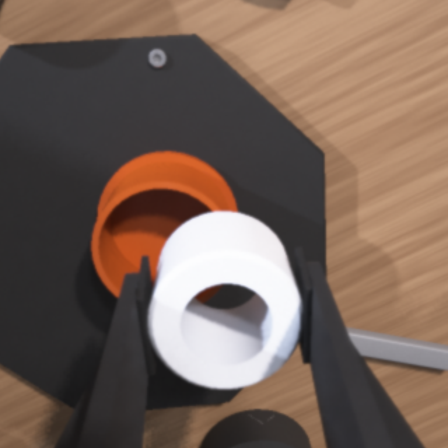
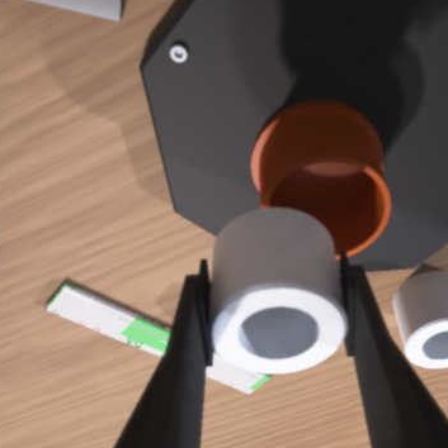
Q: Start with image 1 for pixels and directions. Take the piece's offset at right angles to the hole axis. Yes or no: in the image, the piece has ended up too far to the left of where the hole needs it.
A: No
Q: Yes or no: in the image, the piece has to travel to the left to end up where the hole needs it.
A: Yes
